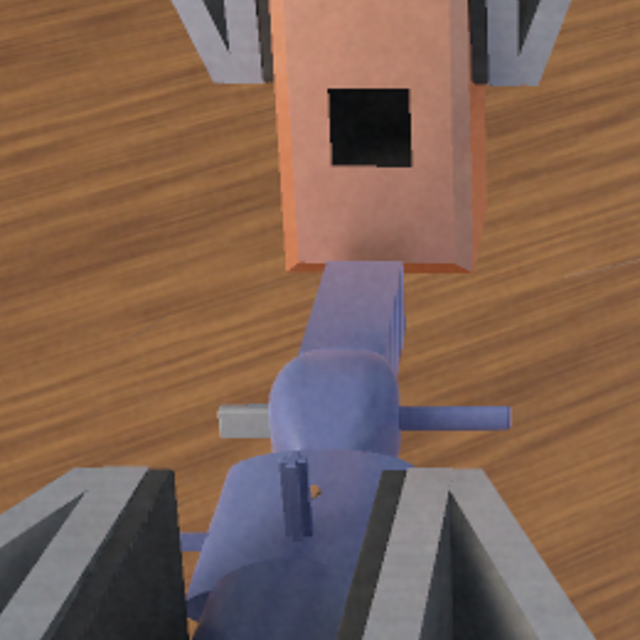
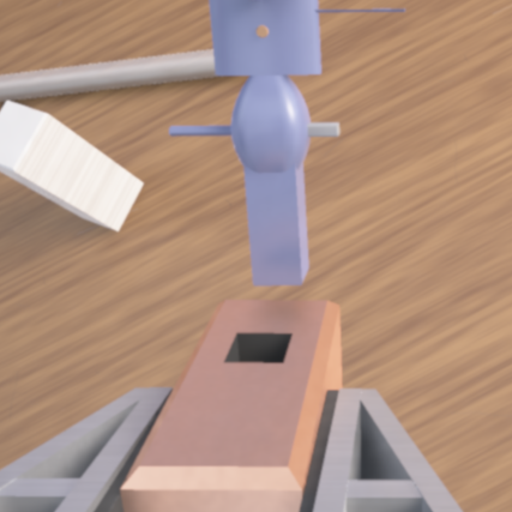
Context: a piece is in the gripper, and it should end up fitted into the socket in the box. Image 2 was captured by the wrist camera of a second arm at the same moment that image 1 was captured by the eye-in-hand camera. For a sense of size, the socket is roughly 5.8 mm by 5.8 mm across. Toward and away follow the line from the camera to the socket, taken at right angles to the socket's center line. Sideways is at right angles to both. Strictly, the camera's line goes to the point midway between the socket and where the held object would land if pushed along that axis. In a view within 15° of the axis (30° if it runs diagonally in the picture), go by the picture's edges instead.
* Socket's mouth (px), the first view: (370, 128)
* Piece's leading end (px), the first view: (367, 292)
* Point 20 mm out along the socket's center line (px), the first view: (322, 220)
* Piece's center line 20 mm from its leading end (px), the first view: (329, 448)
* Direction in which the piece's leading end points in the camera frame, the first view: [-0.04, -0.42, 0.91]
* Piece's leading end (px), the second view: (281, 277)
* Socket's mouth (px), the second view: (259, 347)
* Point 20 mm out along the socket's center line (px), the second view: (244, 154)
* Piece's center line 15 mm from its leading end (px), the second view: (273, 146)
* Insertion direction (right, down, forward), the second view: [-0.02, 0.93, 0.38]
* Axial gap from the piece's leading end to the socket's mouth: 2 mm
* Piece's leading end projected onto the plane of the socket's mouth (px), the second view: (282, 294)
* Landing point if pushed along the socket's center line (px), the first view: (371, 282)

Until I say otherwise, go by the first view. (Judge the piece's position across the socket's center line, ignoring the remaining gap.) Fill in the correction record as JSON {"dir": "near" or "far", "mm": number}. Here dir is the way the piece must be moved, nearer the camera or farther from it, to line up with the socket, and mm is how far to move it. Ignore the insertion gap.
{"dir": "near", "mm": 11}

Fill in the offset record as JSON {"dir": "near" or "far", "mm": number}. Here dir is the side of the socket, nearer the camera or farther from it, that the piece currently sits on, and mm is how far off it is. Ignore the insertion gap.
{"dir": "far", "mm": 11}

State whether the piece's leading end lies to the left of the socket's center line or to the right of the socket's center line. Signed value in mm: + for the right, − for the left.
5

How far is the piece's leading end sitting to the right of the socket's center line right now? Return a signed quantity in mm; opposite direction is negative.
5

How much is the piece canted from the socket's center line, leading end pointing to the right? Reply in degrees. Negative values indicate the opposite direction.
-4

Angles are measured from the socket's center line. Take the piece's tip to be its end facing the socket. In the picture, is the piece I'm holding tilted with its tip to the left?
Yes

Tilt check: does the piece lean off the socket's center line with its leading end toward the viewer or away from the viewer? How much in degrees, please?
5° toward

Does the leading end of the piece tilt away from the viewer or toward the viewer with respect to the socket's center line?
Toward

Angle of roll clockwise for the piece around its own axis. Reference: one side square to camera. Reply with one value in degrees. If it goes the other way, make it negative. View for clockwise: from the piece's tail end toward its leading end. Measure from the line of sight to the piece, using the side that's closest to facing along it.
-15

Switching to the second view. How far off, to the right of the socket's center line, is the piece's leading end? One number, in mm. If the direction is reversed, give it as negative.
3

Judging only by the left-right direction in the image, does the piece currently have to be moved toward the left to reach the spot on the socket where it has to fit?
Yes
